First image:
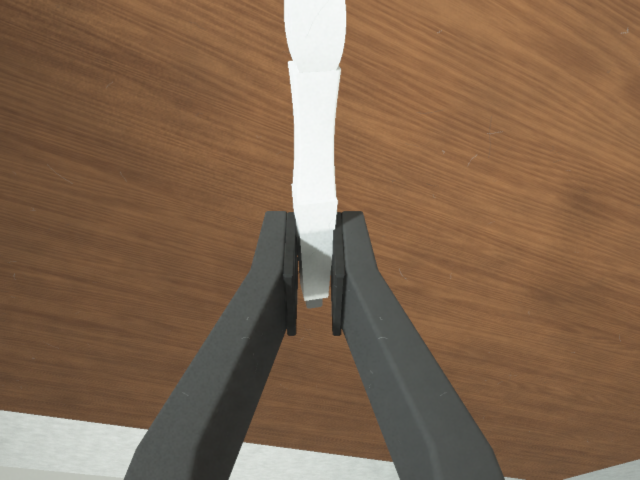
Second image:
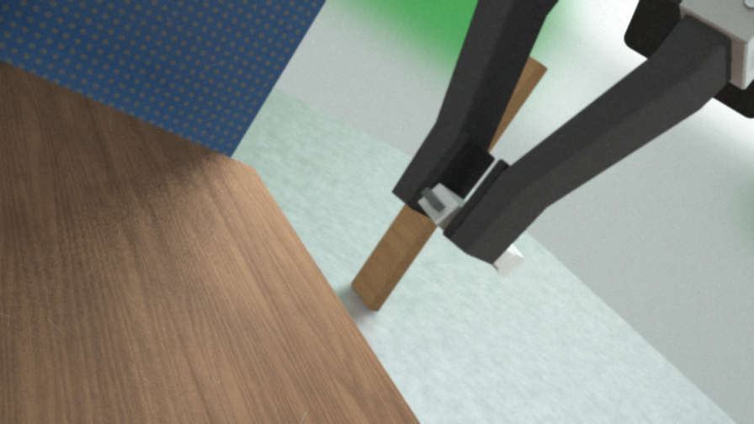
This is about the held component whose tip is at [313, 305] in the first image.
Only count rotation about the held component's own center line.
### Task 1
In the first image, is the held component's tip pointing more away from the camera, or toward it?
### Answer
Away

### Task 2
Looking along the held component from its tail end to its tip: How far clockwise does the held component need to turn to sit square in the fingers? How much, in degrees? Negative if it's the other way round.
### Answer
11

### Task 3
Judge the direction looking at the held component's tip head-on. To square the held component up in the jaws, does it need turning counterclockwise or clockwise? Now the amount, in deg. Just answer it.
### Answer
Counterclockwise, 11 degrees
